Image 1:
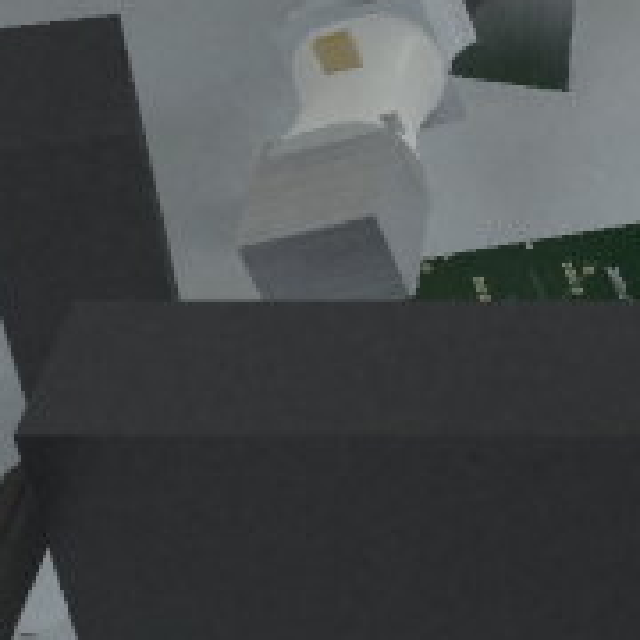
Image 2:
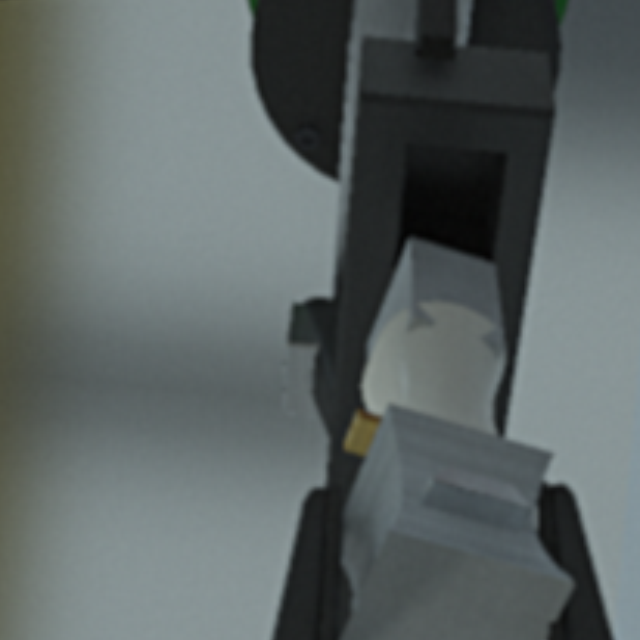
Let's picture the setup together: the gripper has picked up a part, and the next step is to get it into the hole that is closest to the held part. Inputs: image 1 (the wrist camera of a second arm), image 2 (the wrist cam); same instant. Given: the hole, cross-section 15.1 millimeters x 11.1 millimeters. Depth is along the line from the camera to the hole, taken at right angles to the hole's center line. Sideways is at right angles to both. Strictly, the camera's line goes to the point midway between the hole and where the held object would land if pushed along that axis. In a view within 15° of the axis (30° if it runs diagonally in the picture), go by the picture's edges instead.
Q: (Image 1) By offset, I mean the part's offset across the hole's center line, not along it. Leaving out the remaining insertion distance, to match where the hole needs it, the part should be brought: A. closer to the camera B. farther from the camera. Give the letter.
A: B

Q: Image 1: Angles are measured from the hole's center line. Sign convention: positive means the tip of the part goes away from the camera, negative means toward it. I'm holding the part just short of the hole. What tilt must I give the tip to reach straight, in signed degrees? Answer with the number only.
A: 2

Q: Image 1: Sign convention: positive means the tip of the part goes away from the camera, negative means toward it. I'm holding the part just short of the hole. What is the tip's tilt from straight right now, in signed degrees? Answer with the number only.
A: -2

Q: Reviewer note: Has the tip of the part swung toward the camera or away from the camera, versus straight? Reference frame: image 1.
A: The tip has swung 2° toward the camera.

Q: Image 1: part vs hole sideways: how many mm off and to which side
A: 2 mm, right

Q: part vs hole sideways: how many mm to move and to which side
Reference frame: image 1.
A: 2 mm, left

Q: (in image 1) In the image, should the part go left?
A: Yes
